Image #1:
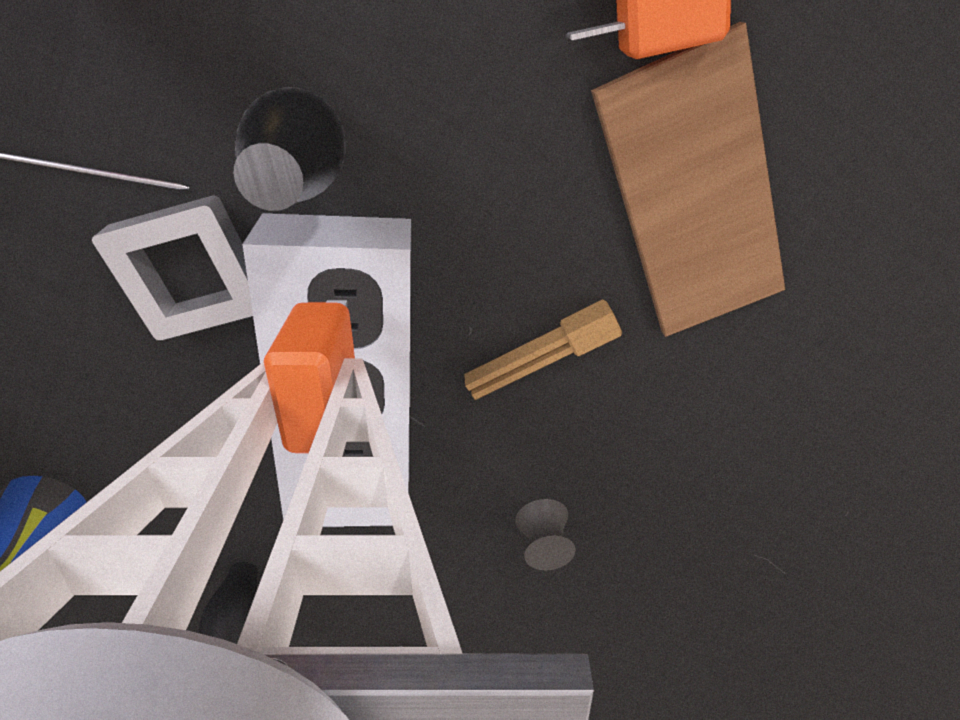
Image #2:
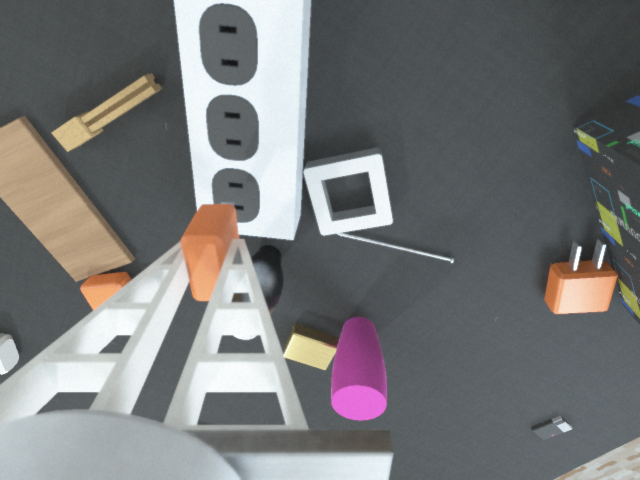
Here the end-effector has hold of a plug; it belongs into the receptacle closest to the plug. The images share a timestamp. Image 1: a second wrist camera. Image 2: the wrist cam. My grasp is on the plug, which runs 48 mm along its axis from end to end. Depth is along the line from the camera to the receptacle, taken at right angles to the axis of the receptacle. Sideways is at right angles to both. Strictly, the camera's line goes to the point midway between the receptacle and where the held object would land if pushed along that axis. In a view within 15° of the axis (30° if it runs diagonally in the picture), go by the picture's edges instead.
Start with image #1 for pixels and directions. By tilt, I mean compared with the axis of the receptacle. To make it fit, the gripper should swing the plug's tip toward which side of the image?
Left

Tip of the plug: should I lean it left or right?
Left.

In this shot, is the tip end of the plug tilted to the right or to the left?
It's tilted to the right.

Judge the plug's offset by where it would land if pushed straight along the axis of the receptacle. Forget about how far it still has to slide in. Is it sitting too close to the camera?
Yes

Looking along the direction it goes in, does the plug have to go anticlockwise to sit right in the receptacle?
No

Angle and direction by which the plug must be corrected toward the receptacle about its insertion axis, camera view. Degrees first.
4° clockwise

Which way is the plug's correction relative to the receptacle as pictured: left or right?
Right

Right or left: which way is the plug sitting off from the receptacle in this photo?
left
